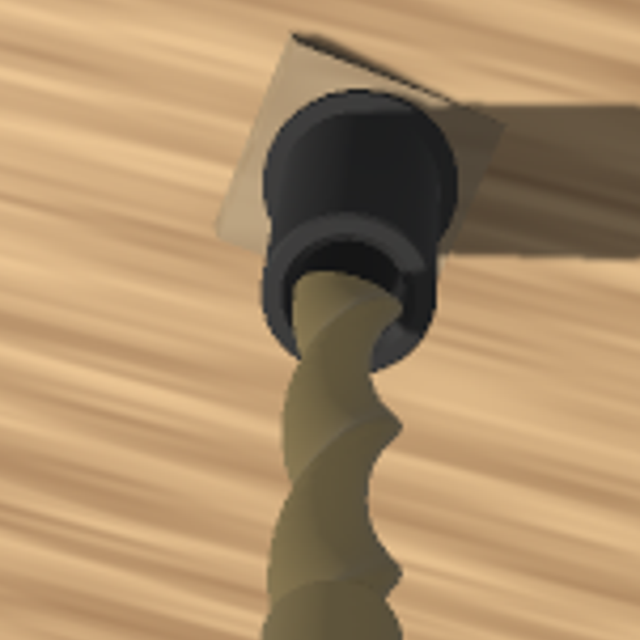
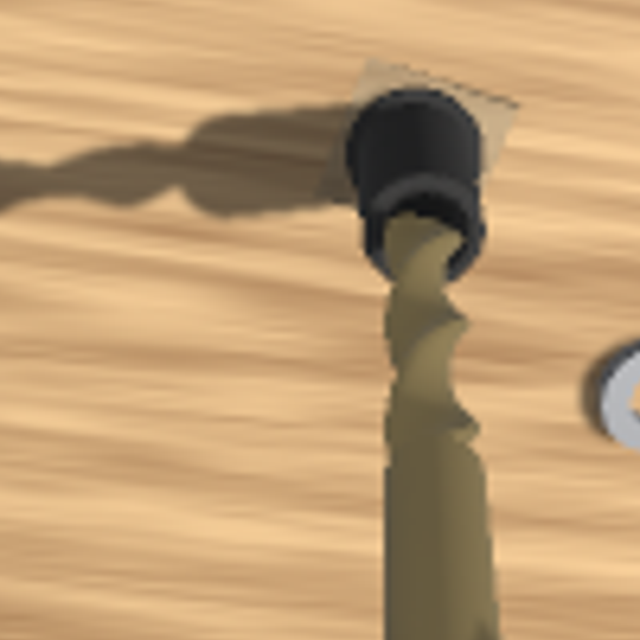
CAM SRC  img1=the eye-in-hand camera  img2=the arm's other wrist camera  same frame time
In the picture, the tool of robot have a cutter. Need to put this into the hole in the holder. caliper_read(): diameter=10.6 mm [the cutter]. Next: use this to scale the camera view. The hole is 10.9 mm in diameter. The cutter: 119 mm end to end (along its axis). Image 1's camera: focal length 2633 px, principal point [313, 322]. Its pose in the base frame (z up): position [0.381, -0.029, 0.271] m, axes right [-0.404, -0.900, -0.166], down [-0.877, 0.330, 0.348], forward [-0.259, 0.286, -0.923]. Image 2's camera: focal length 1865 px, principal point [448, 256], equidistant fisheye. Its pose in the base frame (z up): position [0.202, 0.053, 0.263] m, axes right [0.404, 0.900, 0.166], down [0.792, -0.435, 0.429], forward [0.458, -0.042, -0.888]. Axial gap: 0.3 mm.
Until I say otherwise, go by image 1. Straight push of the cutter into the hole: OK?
Yes. It's lined up and straight, so push it straight in.
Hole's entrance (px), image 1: [348, 296]
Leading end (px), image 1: [348, 298]
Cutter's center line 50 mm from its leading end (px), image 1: [336, 539]
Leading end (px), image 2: [423, 233]
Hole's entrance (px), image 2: [423, 233]
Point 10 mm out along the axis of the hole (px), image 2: [426, 262]
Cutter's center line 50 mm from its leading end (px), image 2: [431, 404]
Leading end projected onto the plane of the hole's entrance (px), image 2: [423, 232]
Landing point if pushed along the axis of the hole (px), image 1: [348, 297]
